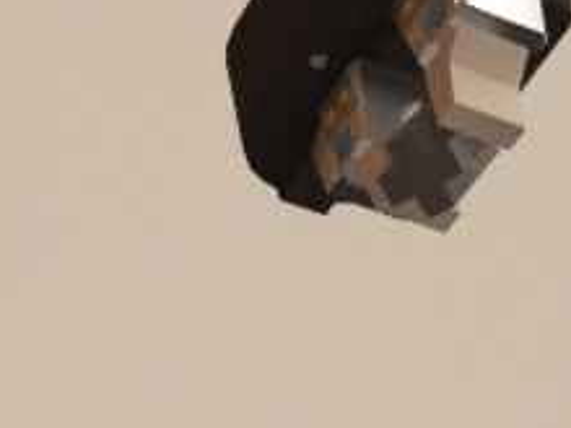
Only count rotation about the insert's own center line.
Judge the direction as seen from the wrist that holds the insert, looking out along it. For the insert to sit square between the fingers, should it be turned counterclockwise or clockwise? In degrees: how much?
clockwise, 24 degrees
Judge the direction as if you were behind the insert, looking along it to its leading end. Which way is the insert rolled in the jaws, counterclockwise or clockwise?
counterclockwise
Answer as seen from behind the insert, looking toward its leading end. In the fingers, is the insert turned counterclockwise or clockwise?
counterclockwise
